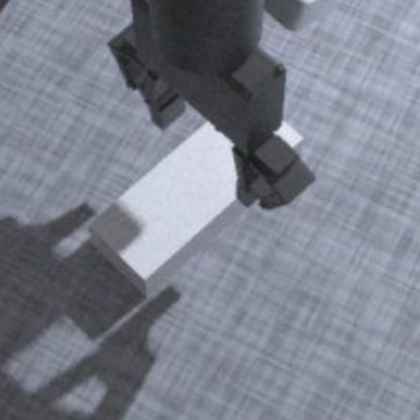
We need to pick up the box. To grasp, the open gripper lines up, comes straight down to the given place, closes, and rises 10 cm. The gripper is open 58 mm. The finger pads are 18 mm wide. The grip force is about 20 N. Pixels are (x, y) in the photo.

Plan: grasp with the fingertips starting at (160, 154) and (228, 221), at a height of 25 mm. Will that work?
Yes
